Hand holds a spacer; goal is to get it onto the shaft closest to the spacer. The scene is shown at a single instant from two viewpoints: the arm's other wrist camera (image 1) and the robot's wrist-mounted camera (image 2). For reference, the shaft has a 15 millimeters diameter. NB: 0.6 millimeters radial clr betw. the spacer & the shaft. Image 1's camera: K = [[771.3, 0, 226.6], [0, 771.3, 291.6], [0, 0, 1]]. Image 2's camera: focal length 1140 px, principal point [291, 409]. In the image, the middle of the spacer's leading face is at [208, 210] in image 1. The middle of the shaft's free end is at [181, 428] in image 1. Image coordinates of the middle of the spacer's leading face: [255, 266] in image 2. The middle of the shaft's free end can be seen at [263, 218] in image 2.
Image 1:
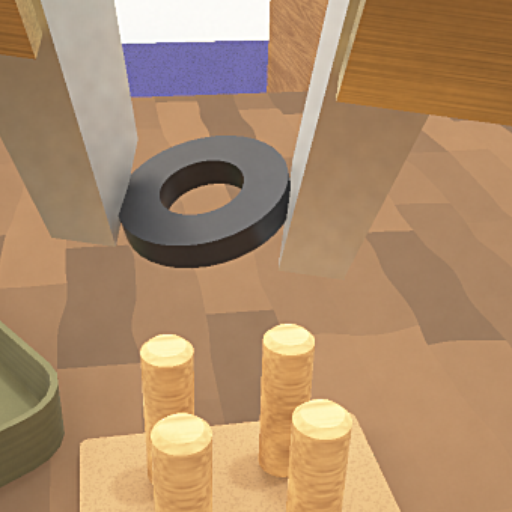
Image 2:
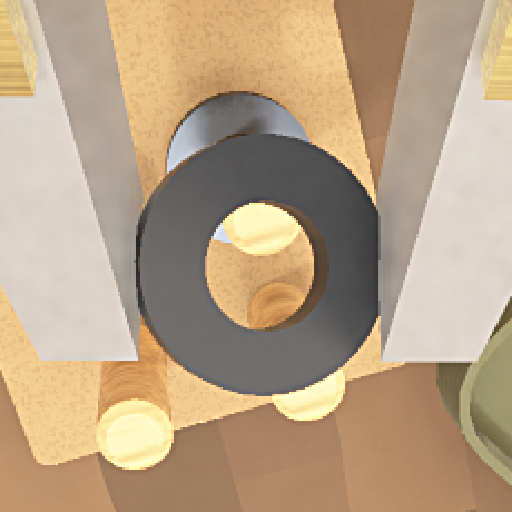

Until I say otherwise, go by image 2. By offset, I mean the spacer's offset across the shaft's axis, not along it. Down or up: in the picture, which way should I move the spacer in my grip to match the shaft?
down
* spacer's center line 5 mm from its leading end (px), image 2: [266, 266]
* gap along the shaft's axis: 61.9 mm
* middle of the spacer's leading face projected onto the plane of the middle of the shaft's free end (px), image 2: [220, 173]
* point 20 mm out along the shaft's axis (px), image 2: [276, 245]
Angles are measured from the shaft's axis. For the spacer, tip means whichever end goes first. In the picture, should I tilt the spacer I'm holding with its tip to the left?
No
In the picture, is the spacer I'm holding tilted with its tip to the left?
Yes
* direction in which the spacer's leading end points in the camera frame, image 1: [0.20, 0.70, 0.69]
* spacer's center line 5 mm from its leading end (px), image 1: [202, 189]
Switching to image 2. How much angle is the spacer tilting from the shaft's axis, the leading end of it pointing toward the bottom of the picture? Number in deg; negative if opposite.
14
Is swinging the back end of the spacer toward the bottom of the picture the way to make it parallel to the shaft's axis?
yes
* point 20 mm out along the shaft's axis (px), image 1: [179, 360]
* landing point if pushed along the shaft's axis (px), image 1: [209, 454]
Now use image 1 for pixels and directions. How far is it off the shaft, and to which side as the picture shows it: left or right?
6.5 mm to the right
